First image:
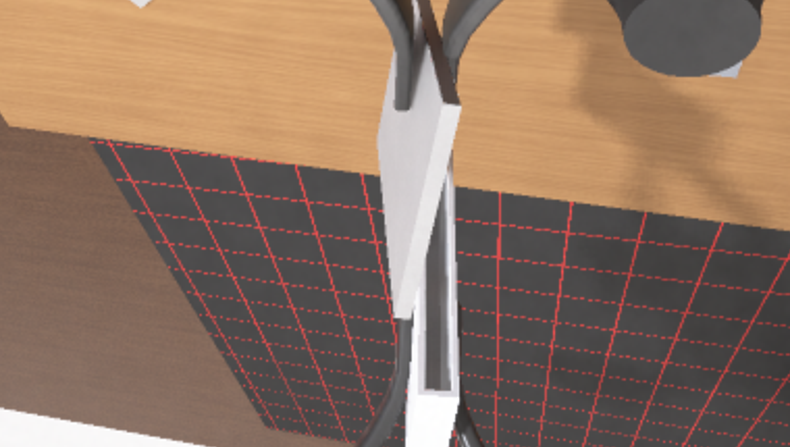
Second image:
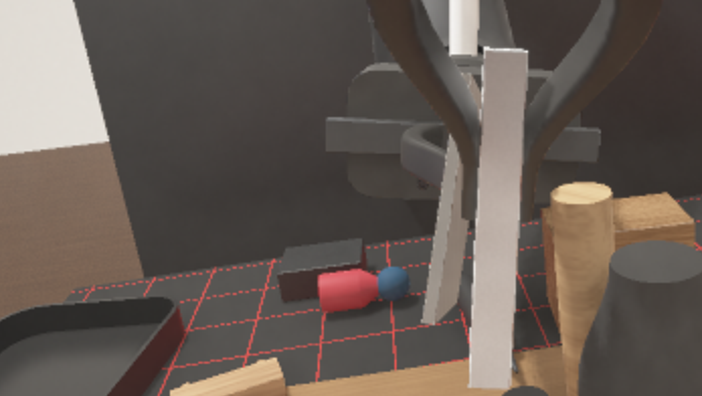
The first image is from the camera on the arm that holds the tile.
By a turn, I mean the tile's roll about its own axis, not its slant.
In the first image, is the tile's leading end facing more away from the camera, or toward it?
Away

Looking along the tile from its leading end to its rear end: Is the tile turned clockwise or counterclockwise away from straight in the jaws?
Clockwise

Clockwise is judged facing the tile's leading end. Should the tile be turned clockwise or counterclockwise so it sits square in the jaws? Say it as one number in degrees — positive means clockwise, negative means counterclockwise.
-6.1
